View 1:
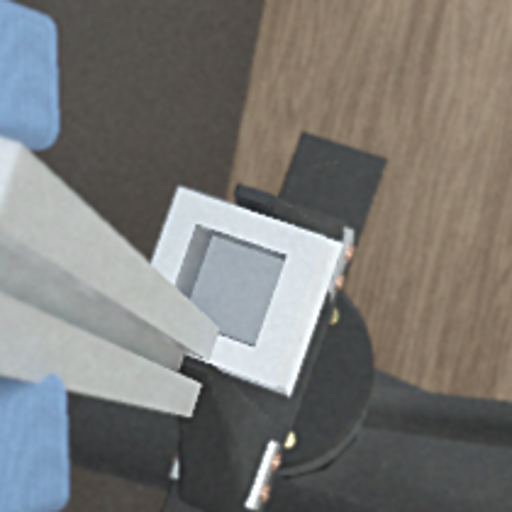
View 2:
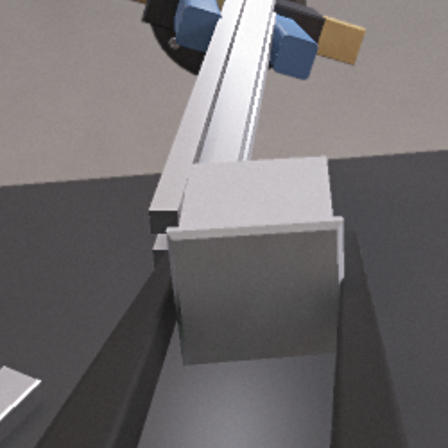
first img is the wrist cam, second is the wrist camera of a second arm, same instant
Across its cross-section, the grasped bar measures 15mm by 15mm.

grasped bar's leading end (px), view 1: x=162, y=358
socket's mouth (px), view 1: x=225, y=284
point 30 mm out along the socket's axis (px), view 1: x=198, y=271
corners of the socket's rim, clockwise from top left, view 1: x=196, y=223, x=287, y=255, x=254, y=347, x=163, y=314
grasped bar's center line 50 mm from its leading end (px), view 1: x=105, y=329
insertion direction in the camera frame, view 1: [0.17, 0.13, 0.98]
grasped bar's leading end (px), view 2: x=190, y=242
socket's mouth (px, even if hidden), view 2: x=262, y=215
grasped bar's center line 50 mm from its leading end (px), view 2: x=223, y=119
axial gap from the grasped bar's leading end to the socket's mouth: 0.1 cm
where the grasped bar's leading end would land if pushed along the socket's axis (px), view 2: x=189, y=244
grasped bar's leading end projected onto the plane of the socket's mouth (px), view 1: x=162, y=358
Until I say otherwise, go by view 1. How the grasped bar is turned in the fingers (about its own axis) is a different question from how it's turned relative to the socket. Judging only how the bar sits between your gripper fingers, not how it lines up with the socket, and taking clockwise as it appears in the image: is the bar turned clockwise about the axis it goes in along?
Yes
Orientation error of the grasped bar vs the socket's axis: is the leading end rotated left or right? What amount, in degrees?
left, 2°
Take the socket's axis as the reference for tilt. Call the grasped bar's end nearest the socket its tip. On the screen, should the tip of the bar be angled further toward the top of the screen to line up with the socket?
Yes
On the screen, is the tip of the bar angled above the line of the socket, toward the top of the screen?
No
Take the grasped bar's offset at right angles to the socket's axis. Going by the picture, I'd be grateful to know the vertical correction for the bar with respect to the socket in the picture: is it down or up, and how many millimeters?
Up, 12 mm
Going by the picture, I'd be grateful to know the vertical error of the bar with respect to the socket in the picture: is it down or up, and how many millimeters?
Down, 12 mm
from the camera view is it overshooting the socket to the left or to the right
to the left
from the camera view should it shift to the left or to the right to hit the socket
to the right
